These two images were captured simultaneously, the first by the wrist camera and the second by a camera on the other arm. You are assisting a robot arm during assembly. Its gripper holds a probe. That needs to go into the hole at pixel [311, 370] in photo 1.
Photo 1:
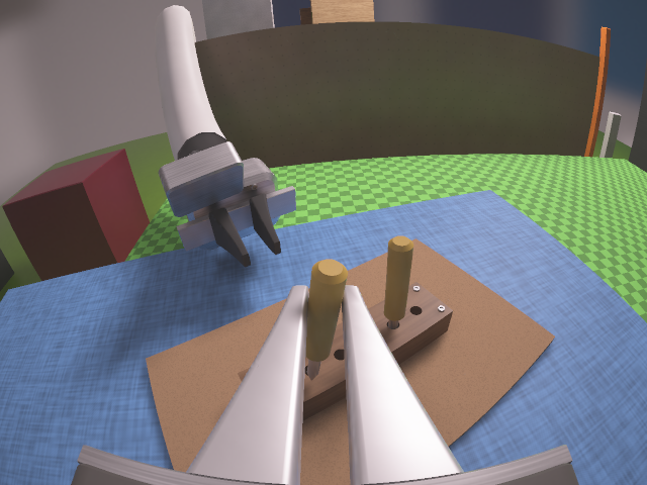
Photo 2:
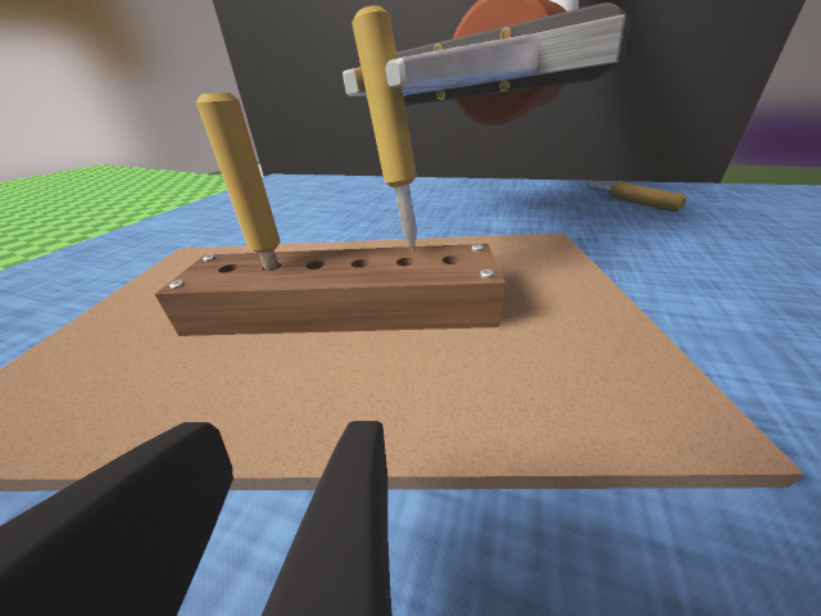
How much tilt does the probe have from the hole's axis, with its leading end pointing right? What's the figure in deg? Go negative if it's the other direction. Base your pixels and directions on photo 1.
-10
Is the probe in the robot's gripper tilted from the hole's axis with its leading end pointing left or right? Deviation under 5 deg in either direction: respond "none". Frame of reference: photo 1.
left
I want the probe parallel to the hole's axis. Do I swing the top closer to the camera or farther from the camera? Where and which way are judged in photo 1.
farther
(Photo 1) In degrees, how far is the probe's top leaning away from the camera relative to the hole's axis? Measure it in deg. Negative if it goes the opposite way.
-5
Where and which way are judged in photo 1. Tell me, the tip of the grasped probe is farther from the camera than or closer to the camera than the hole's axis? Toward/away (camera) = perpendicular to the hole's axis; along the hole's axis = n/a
closer
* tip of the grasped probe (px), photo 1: (311, 379)
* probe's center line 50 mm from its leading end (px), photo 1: (321, 320)
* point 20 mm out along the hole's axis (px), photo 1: (307, 348)
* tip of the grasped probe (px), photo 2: (413, 251)
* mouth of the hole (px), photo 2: (405, 261)
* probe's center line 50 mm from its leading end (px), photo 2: (388, 115)
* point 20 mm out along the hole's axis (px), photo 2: (402, 212)
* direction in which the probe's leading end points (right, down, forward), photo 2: [0.18, 0.88, 0.44]
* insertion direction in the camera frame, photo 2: [0.05, 0.83, 0.56]
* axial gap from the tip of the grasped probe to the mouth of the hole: 0.14 cm
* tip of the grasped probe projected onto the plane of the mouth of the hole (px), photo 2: (413, 254)
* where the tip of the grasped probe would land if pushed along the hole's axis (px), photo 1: (311, 381)
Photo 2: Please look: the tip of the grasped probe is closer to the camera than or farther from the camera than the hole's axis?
farther
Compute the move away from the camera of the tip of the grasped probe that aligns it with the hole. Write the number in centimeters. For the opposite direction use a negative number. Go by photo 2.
-0.61
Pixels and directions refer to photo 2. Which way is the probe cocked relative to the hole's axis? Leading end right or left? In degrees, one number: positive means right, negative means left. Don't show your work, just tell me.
7
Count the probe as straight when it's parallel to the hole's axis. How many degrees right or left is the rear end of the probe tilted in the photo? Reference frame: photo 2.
7° left.
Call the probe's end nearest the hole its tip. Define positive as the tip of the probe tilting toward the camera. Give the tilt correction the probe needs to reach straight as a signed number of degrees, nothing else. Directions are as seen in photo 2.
-8
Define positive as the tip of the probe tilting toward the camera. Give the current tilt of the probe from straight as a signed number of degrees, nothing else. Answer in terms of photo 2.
8
